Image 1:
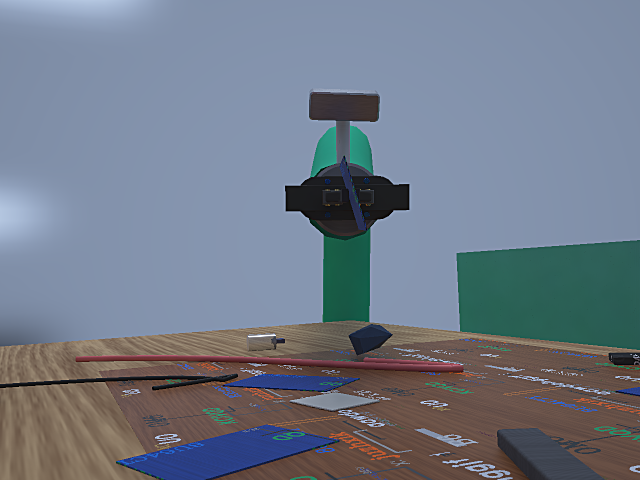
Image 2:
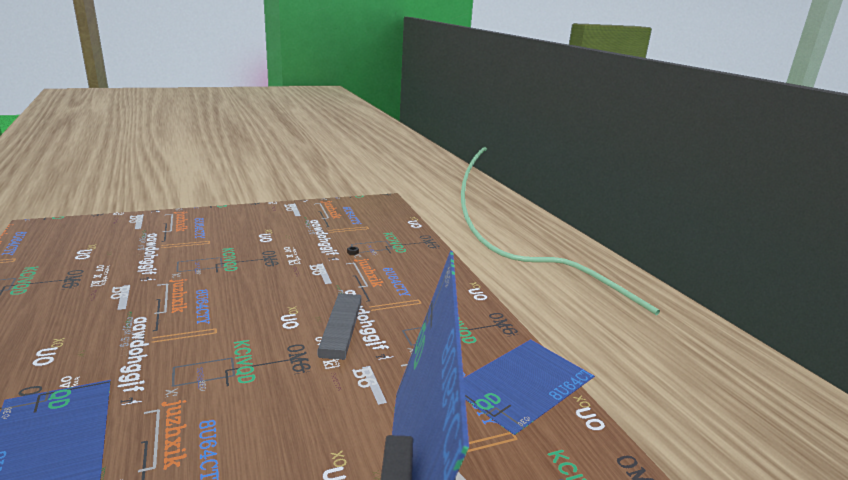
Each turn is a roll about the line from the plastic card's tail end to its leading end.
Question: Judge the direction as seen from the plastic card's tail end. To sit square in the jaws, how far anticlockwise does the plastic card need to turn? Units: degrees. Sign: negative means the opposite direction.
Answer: 16

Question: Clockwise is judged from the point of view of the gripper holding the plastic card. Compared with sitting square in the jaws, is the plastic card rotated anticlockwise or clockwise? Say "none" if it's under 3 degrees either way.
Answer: Clockwise
